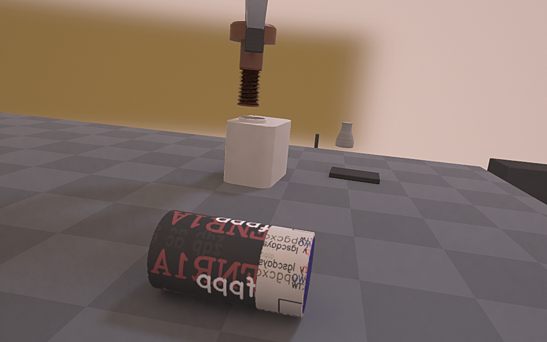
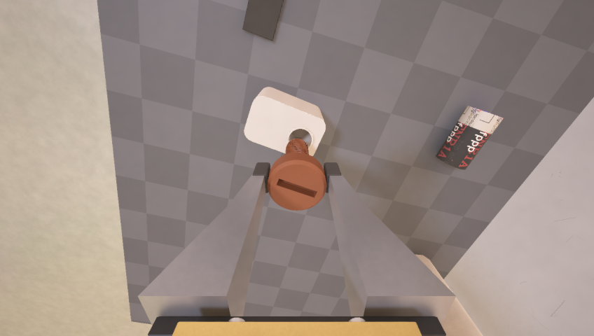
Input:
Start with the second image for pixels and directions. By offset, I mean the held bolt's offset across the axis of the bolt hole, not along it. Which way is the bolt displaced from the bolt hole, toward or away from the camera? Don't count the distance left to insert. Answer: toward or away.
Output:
away
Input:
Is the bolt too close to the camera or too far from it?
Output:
Too far
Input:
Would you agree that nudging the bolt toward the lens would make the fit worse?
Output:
No
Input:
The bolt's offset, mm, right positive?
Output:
-3.0 mm
